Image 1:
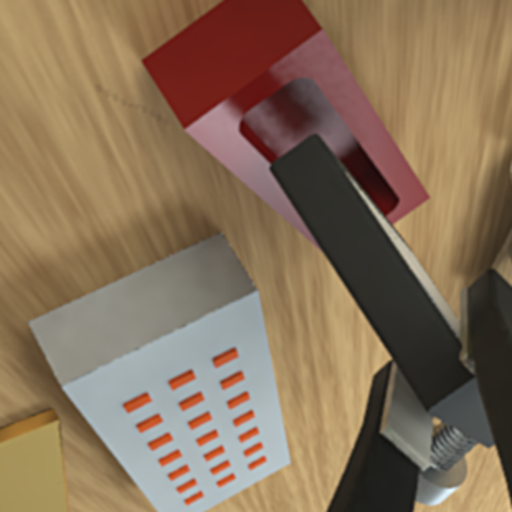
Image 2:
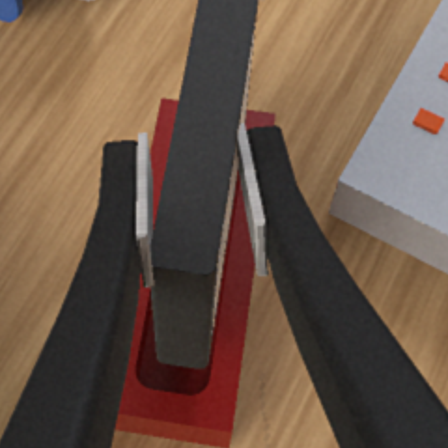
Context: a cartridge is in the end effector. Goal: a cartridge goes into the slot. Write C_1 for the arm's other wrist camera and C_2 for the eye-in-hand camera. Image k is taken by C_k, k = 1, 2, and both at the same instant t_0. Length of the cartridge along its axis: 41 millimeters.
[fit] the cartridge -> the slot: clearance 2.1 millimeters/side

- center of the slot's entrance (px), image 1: [331, 170]
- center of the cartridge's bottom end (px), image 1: [345, 208]
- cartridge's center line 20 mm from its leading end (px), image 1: [411, 307]
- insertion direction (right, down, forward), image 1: [-0.54, -0.79, 0.28]
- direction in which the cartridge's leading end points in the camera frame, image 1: [-0.54, -0.79, 0.28]
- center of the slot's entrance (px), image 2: [193, 250]
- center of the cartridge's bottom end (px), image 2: [203, 233]
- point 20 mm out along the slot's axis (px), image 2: [194, 200]
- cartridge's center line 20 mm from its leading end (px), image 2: [205, 179]
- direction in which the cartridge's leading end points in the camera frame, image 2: [0.01, 0.47, 0.88]
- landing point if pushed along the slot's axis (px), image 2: [202, 248]
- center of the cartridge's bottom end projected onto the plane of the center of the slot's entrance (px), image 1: [324, 177]
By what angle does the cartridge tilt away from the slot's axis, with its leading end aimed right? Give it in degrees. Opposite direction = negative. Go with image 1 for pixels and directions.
0
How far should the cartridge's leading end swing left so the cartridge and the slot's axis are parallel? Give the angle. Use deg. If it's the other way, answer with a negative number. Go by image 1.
0
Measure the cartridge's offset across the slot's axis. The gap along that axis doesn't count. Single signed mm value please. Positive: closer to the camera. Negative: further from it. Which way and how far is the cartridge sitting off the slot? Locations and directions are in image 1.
-1
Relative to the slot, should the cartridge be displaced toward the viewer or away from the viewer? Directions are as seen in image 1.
Toward the viewer
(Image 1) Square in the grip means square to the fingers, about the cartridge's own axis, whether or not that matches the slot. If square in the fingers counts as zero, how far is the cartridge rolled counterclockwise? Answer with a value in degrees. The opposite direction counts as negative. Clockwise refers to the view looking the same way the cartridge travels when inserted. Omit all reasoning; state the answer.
-14
